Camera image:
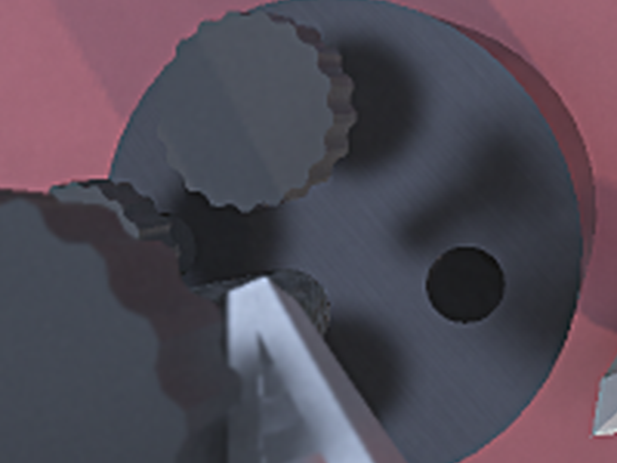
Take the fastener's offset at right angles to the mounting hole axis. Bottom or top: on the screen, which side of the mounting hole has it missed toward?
top

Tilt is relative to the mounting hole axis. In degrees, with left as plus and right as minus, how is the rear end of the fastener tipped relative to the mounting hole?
-9°

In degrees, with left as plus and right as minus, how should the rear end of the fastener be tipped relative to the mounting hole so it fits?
+9°

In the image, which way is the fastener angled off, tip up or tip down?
Tip down

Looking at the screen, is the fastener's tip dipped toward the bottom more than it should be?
Yes

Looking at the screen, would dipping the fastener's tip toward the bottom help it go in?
No

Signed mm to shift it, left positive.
-23 mm

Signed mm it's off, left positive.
23 mm

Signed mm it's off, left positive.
23 mm
